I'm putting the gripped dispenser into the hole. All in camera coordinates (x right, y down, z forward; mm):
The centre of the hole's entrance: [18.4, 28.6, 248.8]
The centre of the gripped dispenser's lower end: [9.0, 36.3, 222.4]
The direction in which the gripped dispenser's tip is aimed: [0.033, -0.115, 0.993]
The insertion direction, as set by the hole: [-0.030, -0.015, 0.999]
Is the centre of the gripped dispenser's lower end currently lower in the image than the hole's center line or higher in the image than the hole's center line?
lower

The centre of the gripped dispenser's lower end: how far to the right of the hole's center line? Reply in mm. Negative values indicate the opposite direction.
-10

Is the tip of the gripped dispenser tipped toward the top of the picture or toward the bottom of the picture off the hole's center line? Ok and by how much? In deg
up, 5.8°

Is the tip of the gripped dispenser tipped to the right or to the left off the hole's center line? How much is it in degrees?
right, 3.6°
